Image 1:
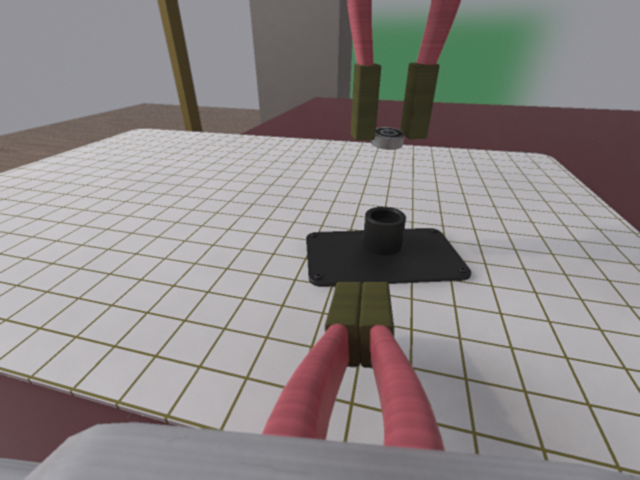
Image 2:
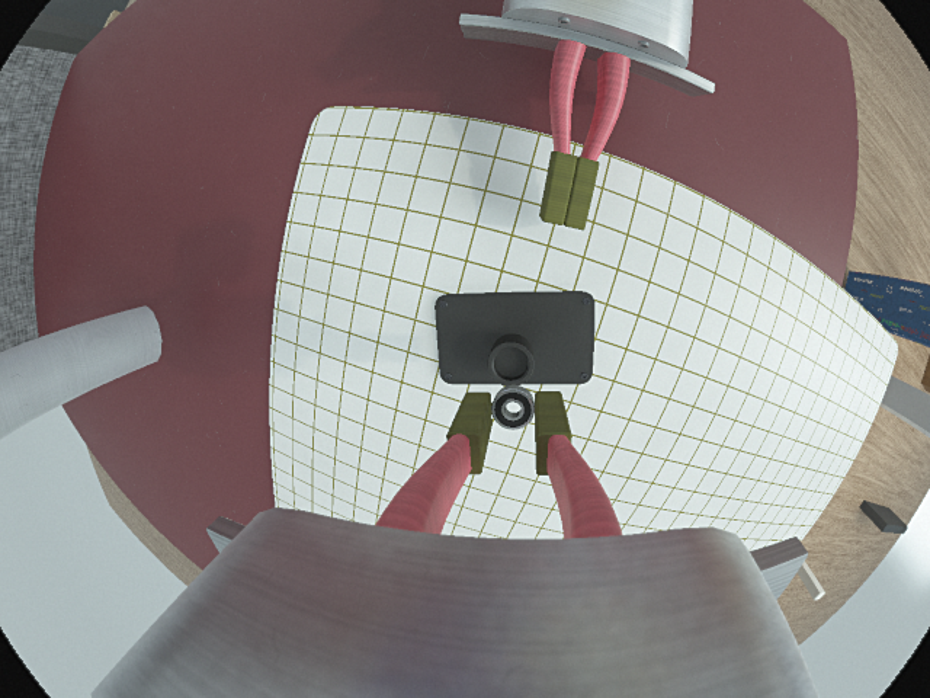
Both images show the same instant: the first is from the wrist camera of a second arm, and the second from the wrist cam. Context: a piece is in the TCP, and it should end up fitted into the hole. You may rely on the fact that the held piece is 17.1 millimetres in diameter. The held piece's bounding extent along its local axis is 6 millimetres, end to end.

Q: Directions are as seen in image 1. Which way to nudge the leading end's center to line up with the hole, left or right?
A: Right

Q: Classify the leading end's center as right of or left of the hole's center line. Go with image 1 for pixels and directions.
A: Left

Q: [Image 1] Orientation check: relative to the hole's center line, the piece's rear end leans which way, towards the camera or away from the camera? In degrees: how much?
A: Towards, 5 degrees

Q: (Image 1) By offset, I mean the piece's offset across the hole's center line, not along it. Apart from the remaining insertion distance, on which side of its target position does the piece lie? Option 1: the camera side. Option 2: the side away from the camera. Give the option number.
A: 2

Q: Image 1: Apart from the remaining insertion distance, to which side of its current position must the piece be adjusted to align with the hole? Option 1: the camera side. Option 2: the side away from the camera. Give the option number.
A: 1

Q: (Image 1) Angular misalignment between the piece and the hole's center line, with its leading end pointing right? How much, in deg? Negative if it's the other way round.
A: -3
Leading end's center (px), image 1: [386, 143]
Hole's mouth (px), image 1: [385, 215]
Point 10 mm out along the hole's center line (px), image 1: [387, 199]
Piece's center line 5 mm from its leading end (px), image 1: [388, 134]
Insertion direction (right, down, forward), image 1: [0.01, 0.84, 0.53]
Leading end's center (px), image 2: [513, 405]
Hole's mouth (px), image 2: [510, 365]
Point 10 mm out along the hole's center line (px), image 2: [509, 371]
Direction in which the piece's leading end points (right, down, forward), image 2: [0.20, -0.16, 0.97]
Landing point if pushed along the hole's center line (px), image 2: [516, 372]
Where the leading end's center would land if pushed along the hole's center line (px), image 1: [379, 212]

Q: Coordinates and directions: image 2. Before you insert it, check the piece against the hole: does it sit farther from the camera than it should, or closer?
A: Farther

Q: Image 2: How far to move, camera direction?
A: 3.5 mm toward the camera.
